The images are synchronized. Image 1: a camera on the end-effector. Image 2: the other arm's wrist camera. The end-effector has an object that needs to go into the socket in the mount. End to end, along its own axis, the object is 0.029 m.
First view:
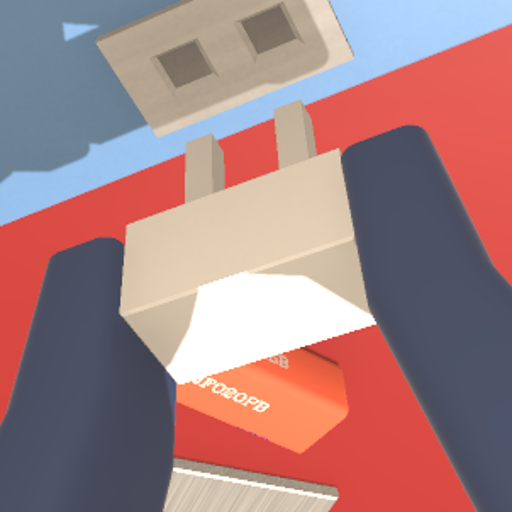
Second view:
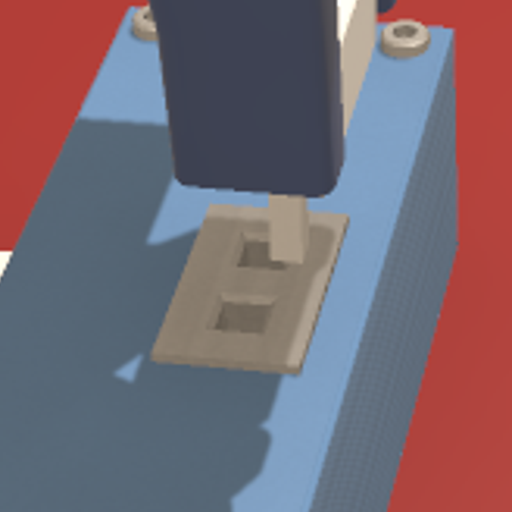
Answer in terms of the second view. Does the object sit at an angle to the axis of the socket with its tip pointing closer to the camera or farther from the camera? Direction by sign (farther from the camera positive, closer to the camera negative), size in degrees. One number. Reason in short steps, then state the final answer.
Tip at [300, 219]
10 mm back along its center line: [298, 147]
If it were straight, that would be at [296, 145]
The difference has a component of 1.8 px closer to the camera
At about 5.12 px/mm, that's 1.8 / 5.12 = 0.4 mm
Its tail end leans asin(0.4 / 10) = 2° that way, so its tip points farther from the camera
=> +2
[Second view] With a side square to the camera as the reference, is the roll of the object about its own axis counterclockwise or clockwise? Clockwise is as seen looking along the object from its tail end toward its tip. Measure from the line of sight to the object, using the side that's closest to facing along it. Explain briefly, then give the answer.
Across its tip, its midline runs from [285, 217] to [316, 220]
Square to the camera, that would run from [284, 219] to [316, 218]
So it's rolled about 13° clockwise
=> Clockwise
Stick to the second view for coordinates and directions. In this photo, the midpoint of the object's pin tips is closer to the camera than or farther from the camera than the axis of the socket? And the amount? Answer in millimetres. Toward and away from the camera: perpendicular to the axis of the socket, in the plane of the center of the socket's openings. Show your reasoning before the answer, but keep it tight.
The second view: tip at [300, 219], socket at [252, 281]
The first view: tip at [248, 131], socket at [226, 50]
Let g be the gap along the axis, d the offset away from the second view's camera, and s the offset to the right in the second view
s ≈ 6.0 mm
In the second view it looks 6.5 mm out along the axis: 0.8 g + 0.6 d - 0.01 s = 6.5
In the first view it looks 10.1 mm out along the axis: 0.53 g - 0.51 d + 0.68 s = 10.1
Solving: g = 9.6 mm, d = -1.8 mm
=> Closer, 1.8 mm
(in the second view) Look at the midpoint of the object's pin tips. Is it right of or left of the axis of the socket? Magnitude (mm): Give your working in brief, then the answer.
Tip at [300, 219], socket at [252, 281]
Gap along the axis ≈ 9.6 mm
Pushed straight in, it lands at [305, 287]
Its miss has a component of 51.8 px right
Scale that way ≈ 8.66 px/mm
Offset = 51.8 / 8.66 = 6.0 mm
=> Right, 6.0 mm
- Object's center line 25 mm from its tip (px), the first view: [258, 284]
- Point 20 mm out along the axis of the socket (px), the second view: [241, 136]
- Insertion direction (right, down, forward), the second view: [0.04, 0.77, 0.64]
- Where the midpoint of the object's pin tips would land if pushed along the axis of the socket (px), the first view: [244, 87]
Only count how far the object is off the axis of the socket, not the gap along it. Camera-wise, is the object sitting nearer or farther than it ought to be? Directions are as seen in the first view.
farther
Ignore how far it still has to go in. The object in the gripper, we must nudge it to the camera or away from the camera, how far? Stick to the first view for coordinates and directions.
To the camera, 6.0 mm.
